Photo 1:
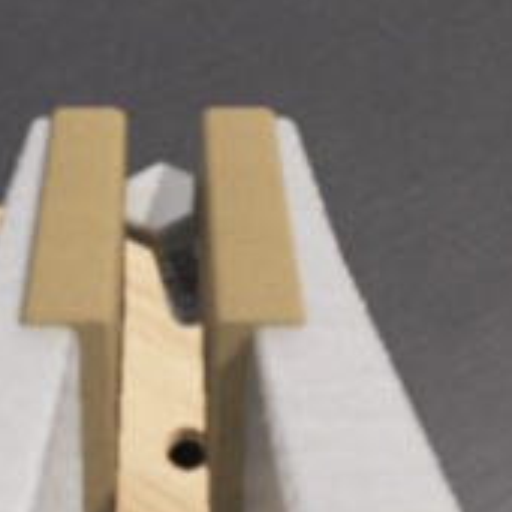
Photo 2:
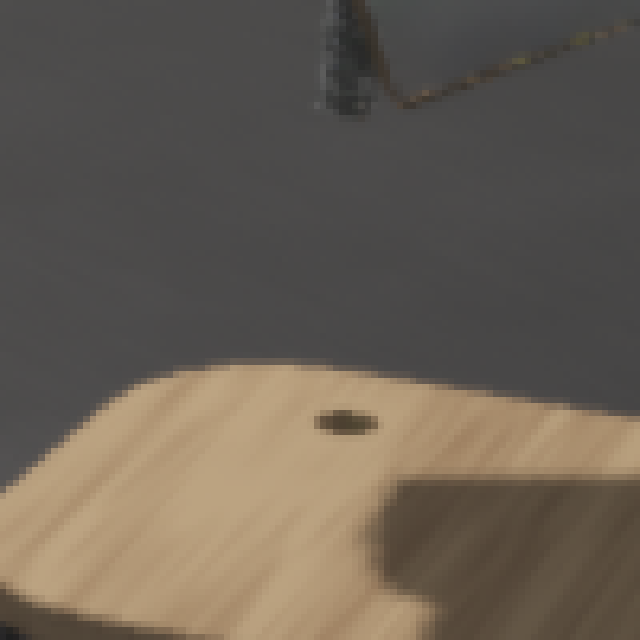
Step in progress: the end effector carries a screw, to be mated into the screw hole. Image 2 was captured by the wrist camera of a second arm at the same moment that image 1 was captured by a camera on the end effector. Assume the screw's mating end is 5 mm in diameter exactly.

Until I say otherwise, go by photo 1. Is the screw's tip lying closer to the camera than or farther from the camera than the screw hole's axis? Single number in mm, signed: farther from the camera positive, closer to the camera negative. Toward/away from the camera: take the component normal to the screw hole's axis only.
1.1
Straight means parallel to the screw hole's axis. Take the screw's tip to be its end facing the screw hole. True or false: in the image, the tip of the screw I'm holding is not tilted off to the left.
True
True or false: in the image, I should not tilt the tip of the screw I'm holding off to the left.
False
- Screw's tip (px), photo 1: (190, 309)
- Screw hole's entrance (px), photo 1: (187, 448)
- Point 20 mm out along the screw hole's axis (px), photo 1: (189, 364)
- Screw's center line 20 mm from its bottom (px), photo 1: (160, 202)
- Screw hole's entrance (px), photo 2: (346, 422)
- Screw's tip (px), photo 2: (344, 108)
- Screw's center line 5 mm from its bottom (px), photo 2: (348, 56)
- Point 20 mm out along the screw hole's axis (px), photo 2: (353, 213)
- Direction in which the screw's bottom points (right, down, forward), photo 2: [-0.04, 0.79, 0.61]
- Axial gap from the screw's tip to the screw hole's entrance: 29.8 mm
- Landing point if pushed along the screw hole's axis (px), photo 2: (334, 423)
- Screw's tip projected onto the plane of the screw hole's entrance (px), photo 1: (187, 439)
